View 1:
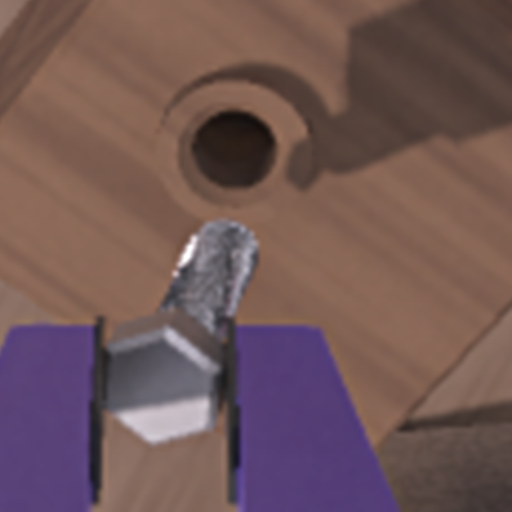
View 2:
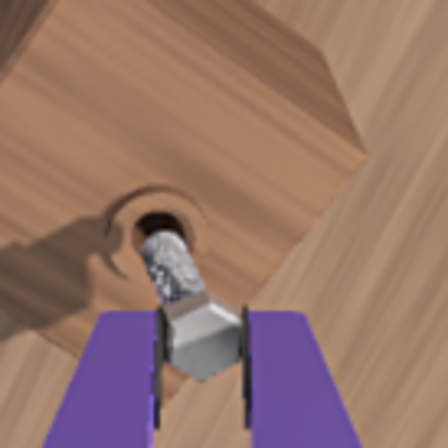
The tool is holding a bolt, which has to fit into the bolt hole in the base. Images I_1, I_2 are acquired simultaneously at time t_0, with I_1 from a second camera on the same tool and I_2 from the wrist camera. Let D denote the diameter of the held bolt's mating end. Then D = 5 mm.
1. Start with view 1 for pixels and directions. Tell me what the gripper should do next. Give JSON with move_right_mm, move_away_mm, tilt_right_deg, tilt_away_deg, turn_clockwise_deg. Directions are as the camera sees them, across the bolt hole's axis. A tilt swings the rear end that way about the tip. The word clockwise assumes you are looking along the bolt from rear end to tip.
{"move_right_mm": -0.6, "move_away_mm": -3.1, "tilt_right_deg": 7, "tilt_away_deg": -1, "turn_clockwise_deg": 0}
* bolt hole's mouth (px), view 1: (233, 155)
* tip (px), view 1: (226, 249)
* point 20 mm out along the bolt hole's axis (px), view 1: (213, 271)
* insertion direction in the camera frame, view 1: [0.10, -0.54, 0.83]
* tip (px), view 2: (162, 251)
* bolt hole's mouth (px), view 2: (158, 240)
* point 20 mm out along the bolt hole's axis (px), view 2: (171, 320)
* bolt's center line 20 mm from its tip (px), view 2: (201, 335)
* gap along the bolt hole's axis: 9.8 mm
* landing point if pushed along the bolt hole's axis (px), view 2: (156, 215)
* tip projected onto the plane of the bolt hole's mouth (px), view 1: (235, 194)
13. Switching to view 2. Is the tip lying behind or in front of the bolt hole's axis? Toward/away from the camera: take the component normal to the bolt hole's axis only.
in front
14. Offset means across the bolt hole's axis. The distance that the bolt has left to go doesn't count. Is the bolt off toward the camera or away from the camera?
toward the camera
